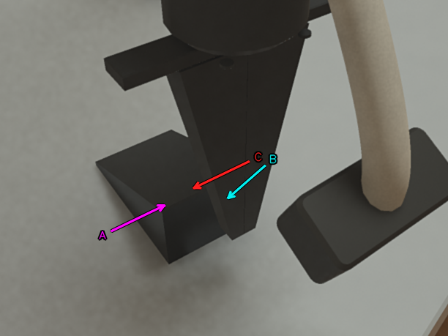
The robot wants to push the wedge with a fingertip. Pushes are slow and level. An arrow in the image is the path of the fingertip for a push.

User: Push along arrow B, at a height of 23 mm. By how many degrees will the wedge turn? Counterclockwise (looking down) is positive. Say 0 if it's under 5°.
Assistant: -21
